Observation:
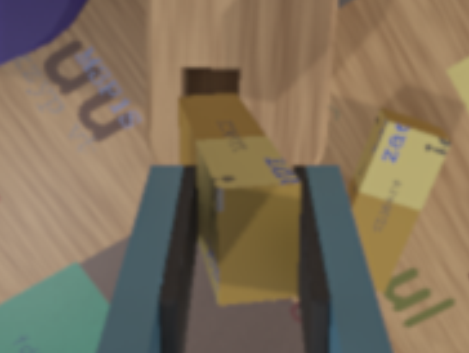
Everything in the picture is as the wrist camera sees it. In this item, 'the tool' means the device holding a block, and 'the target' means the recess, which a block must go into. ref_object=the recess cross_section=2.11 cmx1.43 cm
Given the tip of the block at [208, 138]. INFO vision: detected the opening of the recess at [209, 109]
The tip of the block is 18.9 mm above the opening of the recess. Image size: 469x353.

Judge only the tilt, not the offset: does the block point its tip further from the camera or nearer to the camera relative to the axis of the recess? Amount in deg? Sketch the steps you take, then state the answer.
Tip at [208, 138]
50 mm back along its center line: [255, 236]
If it were straight, that would be at [194, 250]
The difference has a component of 18.6 px nearer to the camera
At about 5.61 px/mm, that's 18.6 / 5.61 = 3.3 mm
Its back end leans asin(3.3 / 50) = 4° that way, so its tip points further from the camera
=> further, 4°
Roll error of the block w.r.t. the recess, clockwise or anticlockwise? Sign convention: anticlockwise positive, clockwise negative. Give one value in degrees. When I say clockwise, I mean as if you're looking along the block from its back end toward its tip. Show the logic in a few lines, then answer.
Across its tip, its midline runs from [178, 140] to [237, 136]
Matched to the recess, that would run from [178, 139] to [237, 137]
So it's rolled about 2° anticlockwise
=> 2
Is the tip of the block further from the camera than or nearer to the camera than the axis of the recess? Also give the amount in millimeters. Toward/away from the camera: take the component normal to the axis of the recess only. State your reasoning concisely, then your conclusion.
Tip at [208, 138], recess at [209, 109]
Gap along the axis ≈ 18.9 mm
Pushed straight in, it lands at [211, 110]
Its miss has a component of 0.7 px further from the camera
Scale that way ≈ 3.91 px/mm
Offset = 0.7 / 3.91 = 0.2 mm
=> further, 0.2 mm
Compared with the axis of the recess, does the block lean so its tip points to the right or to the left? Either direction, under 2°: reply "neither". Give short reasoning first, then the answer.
Tip at [208, 138]
50 mm back along its center line: [255, 236]
If it were straight, that would be at [194, 250]
The difference has a component of 58.4 px to the right
At about 6.28 px/mm, that's 58.4 / 6.28 = 9.3 mm
Its back end leans asin(9.3 / 50) = 11° that way, so its tip points to the left
=> left
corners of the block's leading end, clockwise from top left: [177, 96], [236, 93], [237, 178], [180, 182]
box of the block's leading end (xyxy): [177, 93, 237, 182]
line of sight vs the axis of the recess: 19°
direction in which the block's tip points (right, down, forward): [-0.19, -0.27, 0.94]
